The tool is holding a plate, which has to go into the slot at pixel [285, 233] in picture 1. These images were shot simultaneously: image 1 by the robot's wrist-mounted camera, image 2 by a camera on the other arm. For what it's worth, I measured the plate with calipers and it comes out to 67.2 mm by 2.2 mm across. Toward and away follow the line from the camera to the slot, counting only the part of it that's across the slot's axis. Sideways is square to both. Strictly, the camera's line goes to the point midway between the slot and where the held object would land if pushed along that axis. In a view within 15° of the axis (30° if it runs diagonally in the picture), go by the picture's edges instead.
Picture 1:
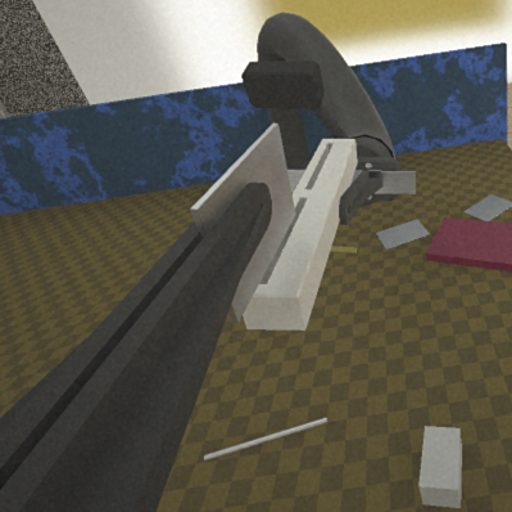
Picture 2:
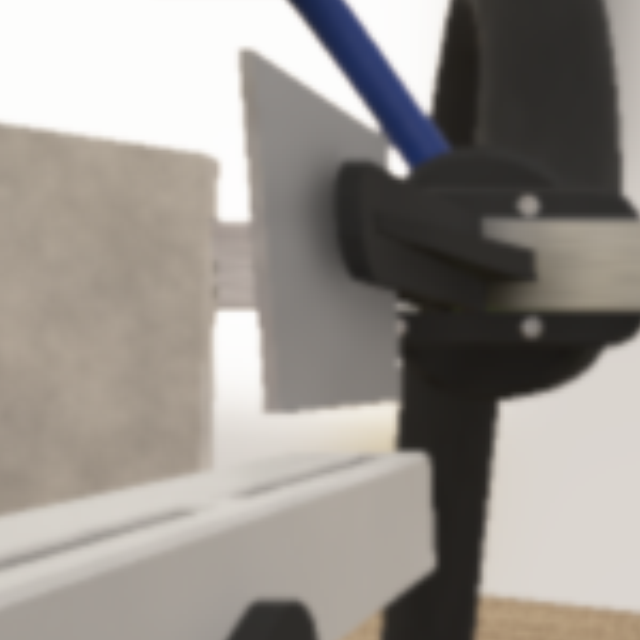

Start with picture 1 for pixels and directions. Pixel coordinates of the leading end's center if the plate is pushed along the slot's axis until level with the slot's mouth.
(273, 273)
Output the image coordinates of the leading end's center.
(269, 259)
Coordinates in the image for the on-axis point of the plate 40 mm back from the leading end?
(248, 175)
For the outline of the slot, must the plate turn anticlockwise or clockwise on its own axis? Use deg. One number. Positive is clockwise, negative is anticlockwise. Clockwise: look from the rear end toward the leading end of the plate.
-1.4
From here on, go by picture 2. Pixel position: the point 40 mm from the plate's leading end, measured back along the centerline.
(328, 149)
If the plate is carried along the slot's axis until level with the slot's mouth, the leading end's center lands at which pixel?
(346, 457)
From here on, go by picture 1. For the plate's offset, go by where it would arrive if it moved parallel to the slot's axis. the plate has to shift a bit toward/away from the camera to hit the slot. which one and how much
away, 28 mm
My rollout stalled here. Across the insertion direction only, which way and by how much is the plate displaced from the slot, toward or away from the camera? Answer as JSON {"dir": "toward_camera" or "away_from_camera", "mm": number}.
{"dir": "toward_camera", "mm": 28}
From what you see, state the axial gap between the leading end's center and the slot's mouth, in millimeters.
8 mm
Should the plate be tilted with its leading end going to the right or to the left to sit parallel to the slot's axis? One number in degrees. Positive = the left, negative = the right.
+0.3
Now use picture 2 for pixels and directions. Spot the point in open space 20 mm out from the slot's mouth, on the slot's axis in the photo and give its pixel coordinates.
(303, 330)
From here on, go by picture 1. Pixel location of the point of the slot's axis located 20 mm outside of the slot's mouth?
(278, 199)
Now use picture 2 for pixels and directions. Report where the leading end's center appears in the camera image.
(343, 407)
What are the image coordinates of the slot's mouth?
(313, 472)
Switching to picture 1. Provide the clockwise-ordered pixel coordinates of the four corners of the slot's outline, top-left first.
(300, 197), (307, 197), (266, 283), (256, 283)
